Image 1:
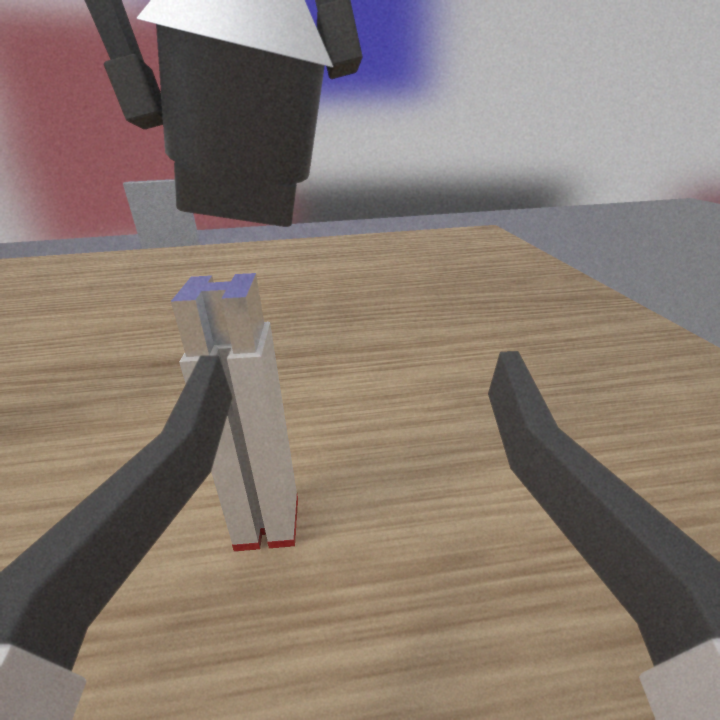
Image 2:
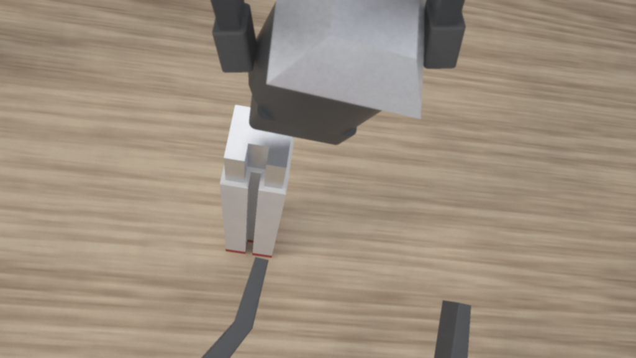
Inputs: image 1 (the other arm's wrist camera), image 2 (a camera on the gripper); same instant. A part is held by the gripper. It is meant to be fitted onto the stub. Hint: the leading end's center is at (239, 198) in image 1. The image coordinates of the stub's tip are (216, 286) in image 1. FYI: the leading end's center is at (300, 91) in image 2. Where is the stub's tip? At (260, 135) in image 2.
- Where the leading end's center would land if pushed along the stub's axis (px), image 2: (292, 131)
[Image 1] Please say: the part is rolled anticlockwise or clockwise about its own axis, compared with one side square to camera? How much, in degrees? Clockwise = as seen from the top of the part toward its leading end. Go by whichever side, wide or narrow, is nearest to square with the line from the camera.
Clockwise, 3.4°
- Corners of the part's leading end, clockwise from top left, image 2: (258, 35), (347, 58), (341, 146), (247, 128)
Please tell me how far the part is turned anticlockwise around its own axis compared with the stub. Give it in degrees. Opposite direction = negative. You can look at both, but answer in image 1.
4.5
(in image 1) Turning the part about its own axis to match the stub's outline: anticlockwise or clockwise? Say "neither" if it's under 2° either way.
Clockwise
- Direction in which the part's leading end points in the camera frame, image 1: [-0.22, 0.74, 0.64]
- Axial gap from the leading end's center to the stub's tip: 28 mm
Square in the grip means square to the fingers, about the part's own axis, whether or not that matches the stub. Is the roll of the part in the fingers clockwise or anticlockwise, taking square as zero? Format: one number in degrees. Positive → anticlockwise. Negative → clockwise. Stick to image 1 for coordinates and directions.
-5.2
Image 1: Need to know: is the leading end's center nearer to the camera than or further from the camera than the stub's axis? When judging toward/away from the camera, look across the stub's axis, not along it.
Further
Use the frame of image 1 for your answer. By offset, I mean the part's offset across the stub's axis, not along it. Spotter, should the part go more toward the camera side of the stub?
Yes
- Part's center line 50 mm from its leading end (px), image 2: (363, 24)
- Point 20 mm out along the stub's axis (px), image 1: (204, 228)
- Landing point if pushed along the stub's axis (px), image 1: (253, 280)
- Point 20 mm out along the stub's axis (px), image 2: (262, 108)
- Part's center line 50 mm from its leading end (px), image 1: (246, 5)
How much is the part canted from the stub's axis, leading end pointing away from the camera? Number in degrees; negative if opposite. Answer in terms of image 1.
14.6
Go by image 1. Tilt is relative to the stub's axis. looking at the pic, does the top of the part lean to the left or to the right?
right
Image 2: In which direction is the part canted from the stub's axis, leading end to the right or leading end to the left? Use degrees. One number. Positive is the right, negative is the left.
-13.6
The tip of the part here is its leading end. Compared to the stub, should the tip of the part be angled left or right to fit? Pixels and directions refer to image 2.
Right.
